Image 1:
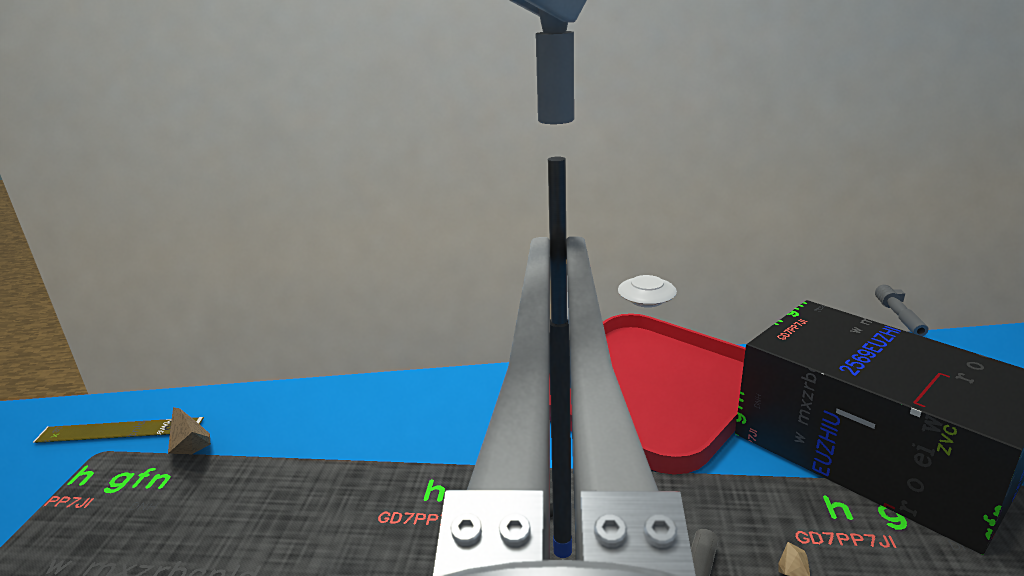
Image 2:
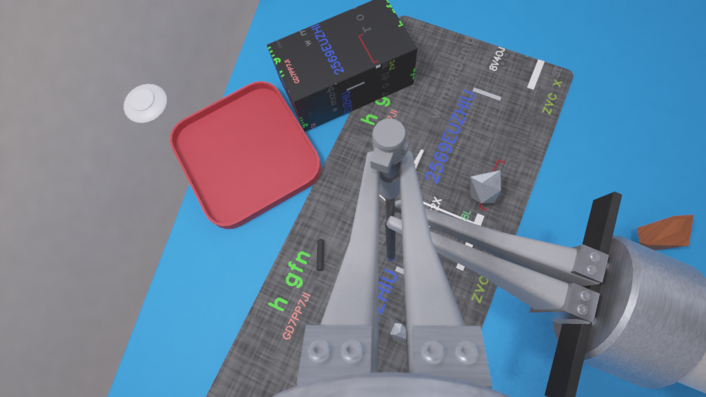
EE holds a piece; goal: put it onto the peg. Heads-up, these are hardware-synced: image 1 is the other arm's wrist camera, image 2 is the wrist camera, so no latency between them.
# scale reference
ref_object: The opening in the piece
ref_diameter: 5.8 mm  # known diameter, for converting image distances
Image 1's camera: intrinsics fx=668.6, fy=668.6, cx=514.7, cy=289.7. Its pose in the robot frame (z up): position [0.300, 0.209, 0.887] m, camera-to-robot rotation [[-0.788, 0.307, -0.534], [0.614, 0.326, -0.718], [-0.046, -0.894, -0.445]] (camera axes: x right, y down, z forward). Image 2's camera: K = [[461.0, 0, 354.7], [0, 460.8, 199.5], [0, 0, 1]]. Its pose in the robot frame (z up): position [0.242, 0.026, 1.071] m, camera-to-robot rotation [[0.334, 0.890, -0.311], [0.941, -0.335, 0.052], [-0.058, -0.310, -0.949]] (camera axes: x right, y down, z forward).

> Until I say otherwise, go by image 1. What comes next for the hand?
It's lined up and straight, so push it straight on.
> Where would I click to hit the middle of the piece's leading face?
(556, 120)
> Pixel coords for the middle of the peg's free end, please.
(556, 158)
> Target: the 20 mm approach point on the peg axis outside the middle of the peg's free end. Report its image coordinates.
(555, 91)
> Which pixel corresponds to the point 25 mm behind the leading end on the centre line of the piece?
(554, 30)
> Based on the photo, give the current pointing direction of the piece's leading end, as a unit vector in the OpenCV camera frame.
[0.04, 0.90, 0.43]
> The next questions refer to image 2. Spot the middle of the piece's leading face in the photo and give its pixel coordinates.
(390, 189)
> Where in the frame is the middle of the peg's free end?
(390, 196)
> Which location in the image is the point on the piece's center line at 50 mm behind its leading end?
(389, 149)
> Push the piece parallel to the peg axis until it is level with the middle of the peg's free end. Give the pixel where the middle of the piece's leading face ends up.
(390, 196)
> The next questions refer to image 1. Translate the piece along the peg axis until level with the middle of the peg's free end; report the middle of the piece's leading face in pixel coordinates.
(556, 158)
